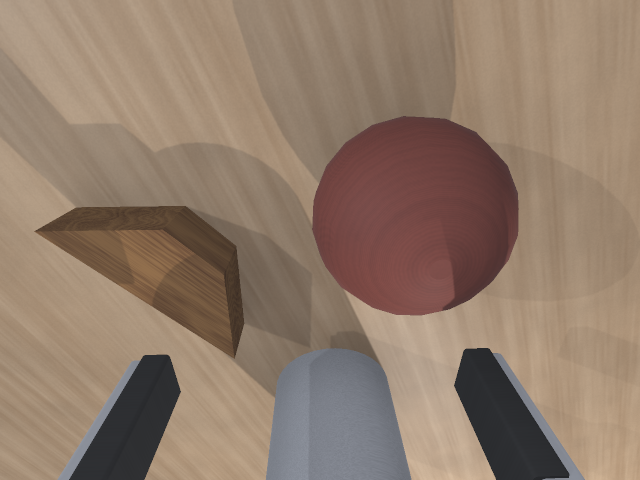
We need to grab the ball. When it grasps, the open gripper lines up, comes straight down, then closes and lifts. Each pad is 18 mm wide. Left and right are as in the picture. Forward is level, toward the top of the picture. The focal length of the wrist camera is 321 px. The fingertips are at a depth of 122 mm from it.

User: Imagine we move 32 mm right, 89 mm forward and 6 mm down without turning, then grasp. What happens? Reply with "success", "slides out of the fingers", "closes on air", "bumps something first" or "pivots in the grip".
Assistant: slides out of the fingers

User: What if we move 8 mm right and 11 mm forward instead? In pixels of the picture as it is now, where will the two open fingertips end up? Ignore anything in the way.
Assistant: (191, 351) and (485, 346)

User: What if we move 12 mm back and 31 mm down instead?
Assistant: (205, 338) and (427, 334)

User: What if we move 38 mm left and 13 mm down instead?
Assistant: (94, 349) and (354, 344)

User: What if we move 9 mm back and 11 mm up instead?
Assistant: (168, 417) and (464, 410)

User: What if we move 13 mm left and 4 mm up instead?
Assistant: (136, 383) and (428, 377)

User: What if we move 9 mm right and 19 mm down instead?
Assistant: (214, 336) and (461, 331)
